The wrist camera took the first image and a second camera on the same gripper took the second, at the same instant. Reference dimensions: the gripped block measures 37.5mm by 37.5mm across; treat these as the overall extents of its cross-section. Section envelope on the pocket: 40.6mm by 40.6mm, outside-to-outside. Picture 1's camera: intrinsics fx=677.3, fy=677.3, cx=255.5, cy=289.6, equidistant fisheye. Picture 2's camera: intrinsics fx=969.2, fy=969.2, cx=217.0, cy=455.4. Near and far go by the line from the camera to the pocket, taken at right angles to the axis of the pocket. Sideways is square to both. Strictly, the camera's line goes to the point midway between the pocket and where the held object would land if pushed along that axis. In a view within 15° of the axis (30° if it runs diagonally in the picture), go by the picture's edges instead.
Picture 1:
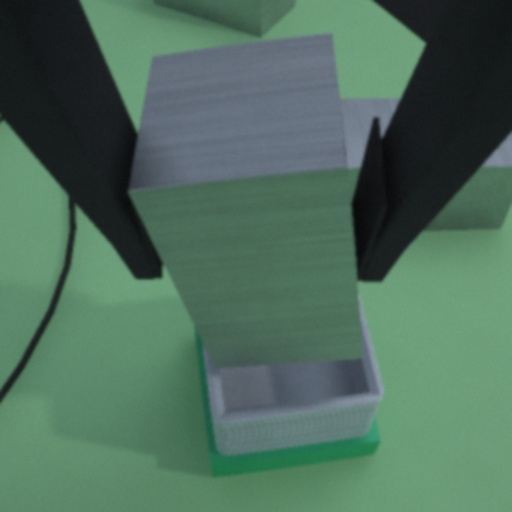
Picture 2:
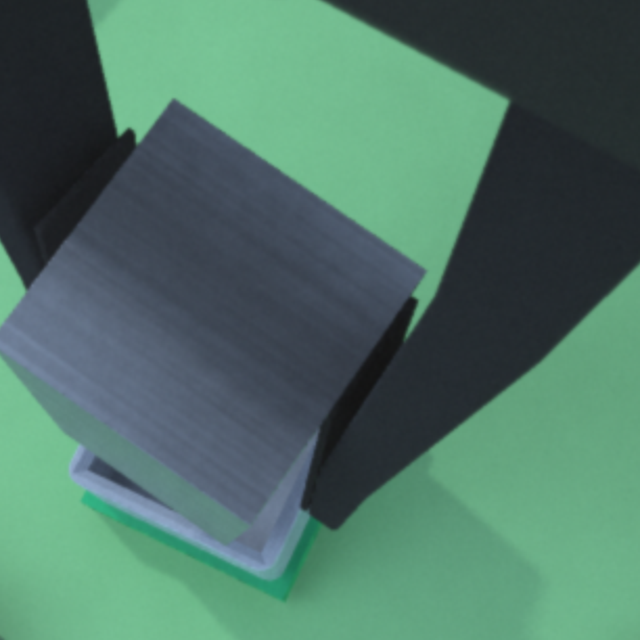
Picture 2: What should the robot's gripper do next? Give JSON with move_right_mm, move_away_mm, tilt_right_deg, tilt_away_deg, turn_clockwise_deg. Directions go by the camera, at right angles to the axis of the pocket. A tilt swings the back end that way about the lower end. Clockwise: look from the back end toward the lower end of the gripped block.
{"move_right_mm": 1.2, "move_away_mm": 1.0, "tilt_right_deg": -6, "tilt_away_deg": 8, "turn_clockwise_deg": -9}
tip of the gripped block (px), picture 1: (287, 300)
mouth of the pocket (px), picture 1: (286, 335)
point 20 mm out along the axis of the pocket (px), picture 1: (289, 297)
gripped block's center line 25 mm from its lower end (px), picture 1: (274, 246)
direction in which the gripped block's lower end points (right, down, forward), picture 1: [0.17, 0.53, 0.83]
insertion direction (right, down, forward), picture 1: [0.00, 0.55, 0.83]
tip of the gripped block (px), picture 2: (201, 408)
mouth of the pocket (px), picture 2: (214, 421)
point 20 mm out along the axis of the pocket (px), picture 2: (201, 396)
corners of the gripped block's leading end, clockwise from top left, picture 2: (177, 275), (336, 386), (225, 546), (62, 432)
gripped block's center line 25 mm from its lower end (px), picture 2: (203, 382)
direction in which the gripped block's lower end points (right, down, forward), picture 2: [-0.03, 0.13, 0.99]
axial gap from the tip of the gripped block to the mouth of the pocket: 16.1 mm
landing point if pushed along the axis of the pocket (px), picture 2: (211, 428)
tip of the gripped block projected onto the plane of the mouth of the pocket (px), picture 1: (285, 331)
